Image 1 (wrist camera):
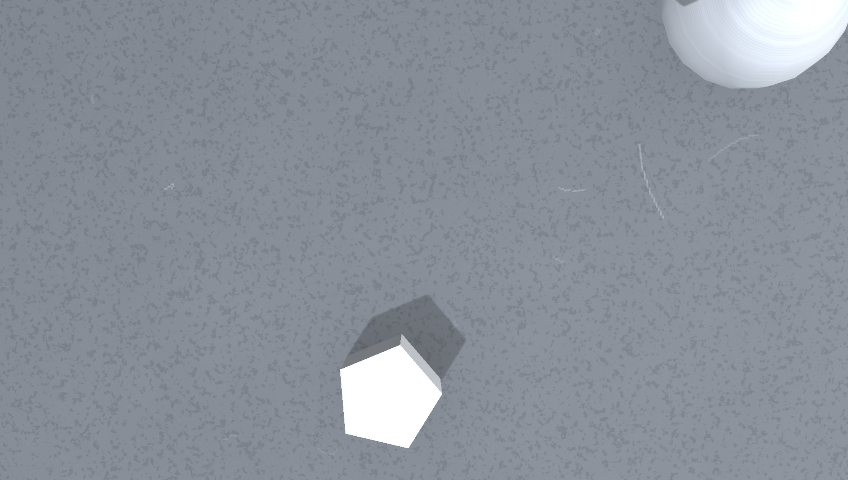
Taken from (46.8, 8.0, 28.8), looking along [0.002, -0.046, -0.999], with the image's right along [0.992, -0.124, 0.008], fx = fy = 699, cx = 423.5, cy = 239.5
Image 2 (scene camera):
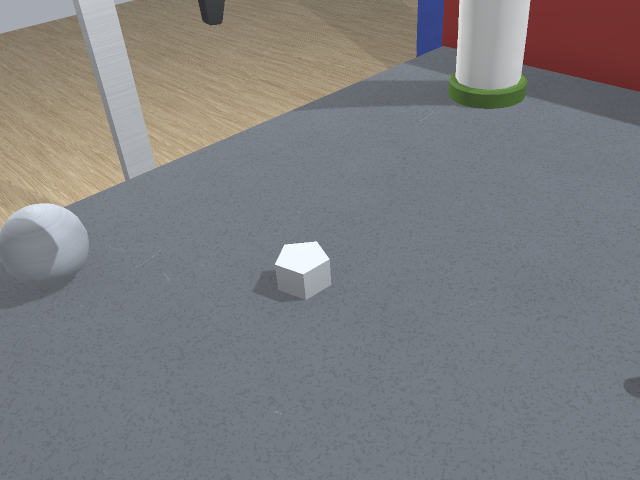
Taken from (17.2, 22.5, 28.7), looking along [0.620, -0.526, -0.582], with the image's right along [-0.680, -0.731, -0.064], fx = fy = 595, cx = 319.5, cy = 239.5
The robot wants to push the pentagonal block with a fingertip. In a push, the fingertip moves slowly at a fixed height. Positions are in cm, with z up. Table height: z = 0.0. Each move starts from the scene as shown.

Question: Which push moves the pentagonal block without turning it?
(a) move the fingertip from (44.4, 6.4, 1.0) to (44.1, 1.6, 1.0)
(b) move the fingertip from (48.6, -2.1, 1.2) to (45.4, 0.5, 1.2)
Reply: (b)
